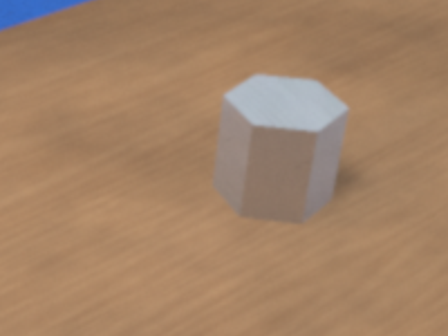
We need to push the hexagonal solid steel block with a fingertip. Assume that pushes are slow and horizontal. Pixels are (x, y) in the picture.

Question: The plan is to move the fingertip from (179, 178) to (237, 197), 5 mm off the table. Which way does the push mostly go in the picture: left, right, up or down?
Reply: right

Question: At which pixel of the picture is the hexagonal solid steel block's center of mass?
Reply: (278, 148)

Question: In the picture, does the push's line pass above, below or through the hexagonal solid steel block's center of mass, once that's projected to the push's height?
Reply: Below it

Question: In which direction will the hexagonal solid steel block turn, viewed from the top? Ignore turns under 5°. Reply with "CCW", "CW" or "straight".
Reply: CCW
